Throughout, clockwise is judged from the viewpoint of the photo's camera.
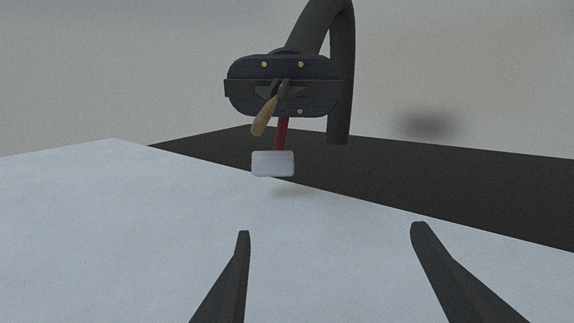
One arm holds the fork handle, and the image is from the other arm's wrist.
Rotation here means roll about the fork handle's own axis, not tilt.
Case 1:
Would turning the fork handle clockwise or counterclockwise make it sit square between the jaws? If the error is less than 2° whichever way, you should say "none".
Counterclockwise
